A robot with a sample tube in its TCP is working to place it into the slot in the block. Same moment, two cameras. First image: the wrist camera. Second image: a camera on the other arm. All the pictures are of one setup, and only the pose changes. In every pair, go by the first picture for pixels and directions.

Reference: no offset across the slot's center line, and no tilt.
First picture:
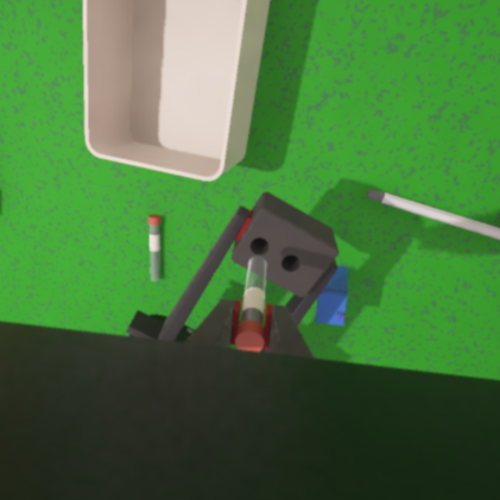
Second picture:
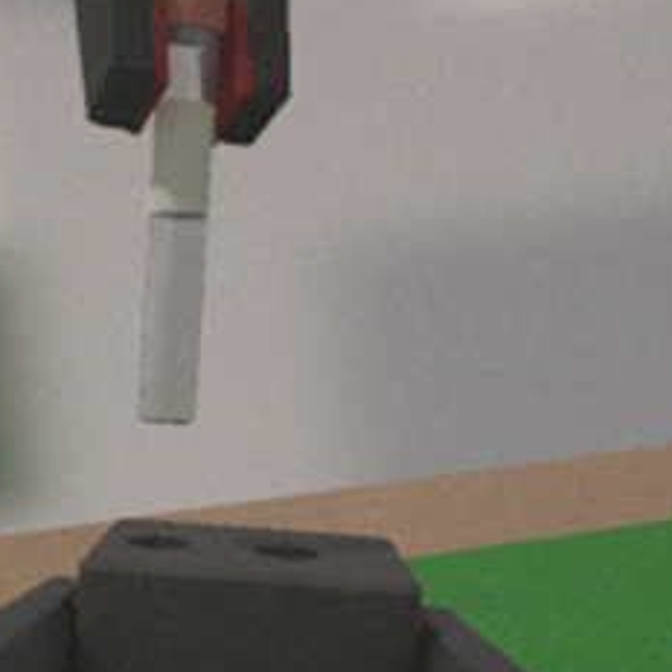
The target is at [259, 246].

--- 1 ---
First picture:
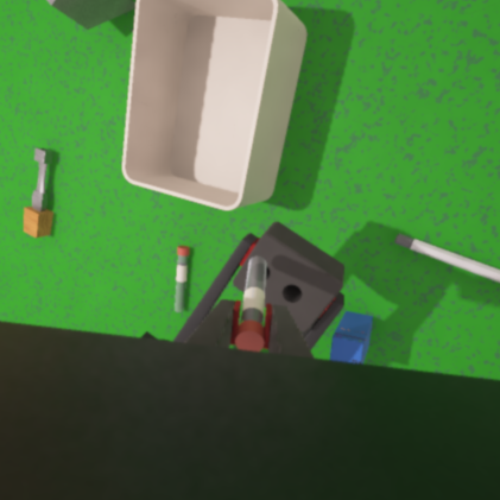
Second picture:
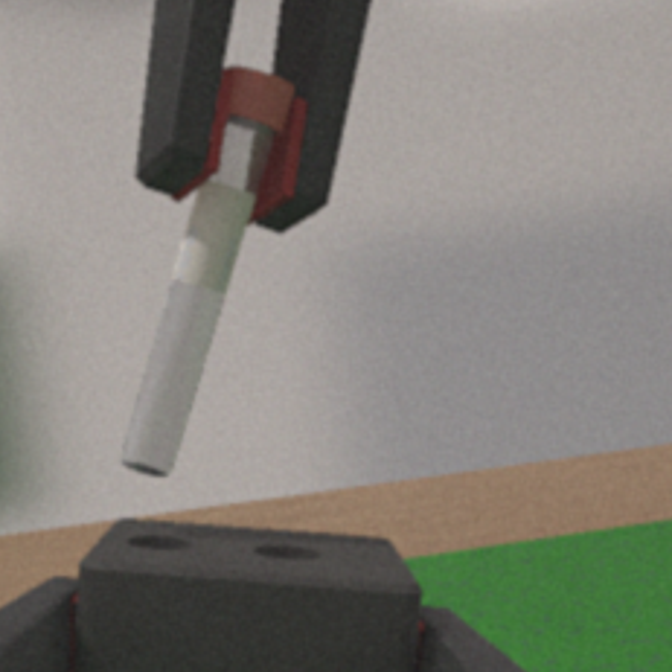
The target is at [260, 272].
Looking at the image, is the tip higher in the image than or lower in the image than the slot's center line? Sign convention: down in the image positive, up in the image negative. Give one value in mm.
-9.6
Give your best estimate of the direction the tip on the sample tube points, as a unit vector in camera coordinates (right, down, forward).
[0.12, -0.47, 0.88]

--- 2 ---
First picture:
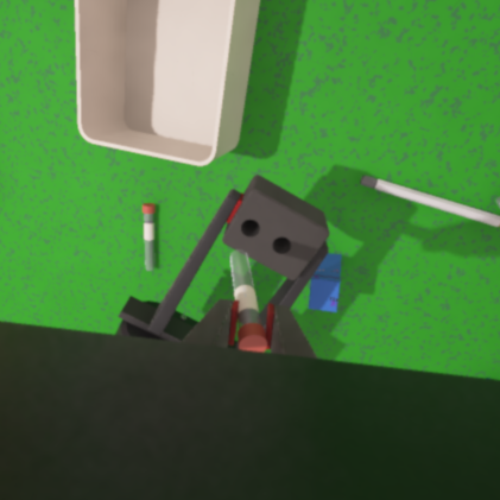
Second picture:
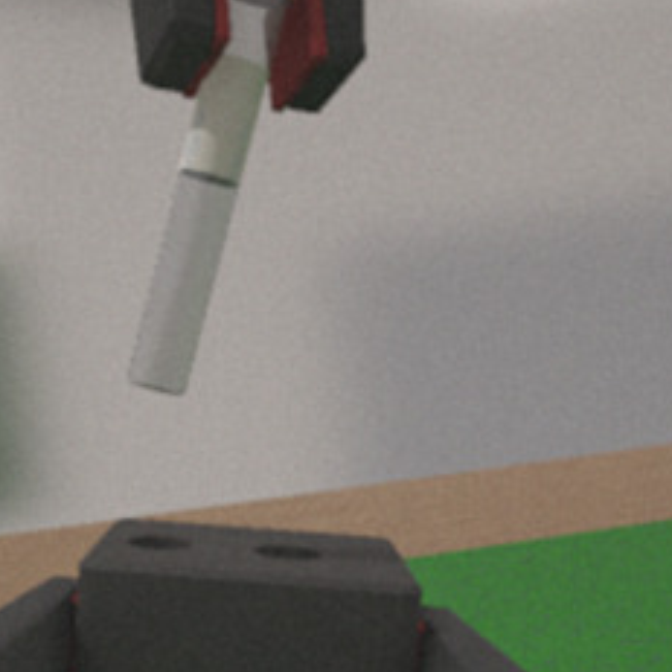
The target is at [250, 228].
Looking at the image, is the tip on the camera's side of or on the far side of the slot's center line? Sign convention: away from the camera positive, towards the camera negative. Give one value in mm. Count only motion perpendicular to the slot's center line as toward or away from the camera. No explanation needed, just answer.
+5.7
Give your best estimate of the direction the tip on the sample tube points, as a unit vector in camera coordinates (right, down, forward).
[-0.06, -0.54, 0.84]
